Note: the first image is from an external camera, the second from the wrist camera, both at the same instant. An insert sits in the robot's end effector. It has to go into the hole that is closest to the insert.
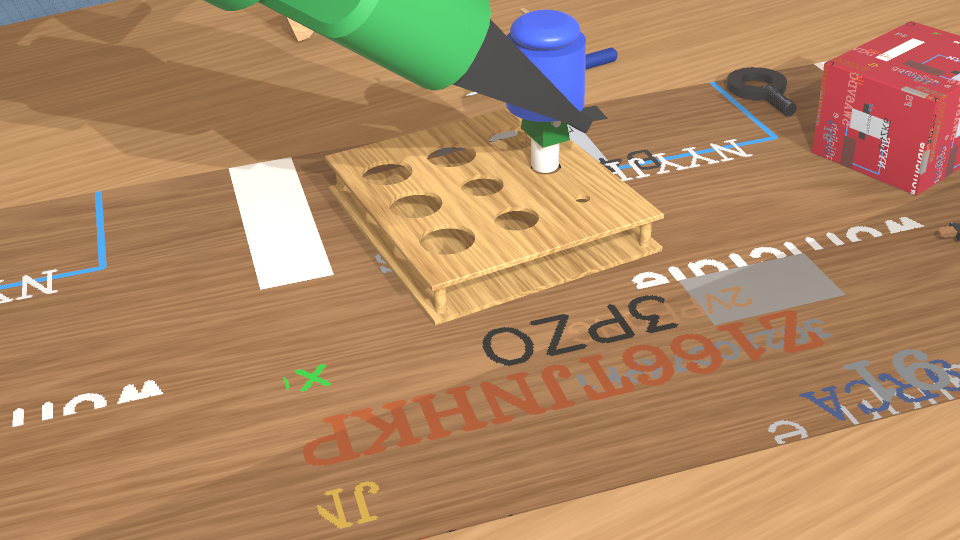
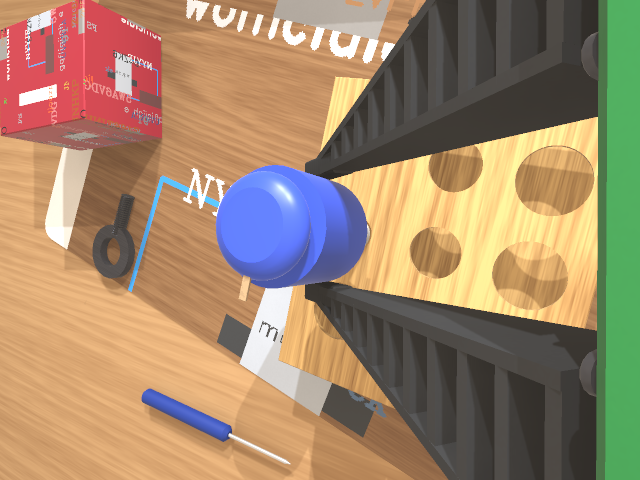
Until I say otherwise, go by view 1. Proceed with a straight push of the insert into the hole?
Yes. It's lined up and straight, so slide it straight in.
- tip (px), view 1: (545, 166)
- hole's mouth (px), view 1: (545, 166)
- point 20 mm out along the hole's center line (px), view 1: (545, 128)
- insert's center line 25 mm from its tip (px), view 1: (545, 118)
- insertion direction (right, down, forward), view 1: [0.04, 0.82, 0.57]
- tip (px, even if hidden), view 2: (356, 233)
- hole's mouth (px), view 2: (355, 233)
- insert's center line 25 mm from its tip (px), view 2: (329, 231)
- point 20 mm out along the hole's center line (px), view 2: (334, 233)
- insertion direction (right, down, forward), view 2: [0.46, 0.00, 0.89]
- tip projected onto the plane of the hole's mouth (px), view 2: (356, 233)
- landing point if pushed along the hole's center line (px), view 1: (545, 167)
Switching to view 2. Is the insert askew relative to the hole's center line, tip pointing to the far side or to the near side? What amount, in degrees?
0°
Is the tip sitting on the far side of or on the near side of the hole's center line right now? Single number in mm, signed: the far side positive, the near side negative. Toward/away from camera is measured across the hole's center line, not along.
-0.4
